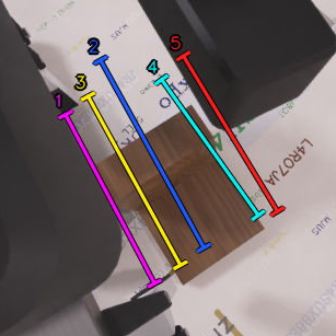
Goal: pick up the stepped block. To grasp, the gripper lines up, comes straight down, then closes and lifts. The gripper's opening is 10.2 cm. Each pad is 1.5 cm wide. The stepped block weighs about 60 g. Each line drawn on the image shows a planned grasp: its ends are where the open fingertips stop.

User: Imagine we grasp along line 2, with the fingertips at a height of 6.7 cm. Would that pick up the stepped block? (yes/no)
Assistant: no
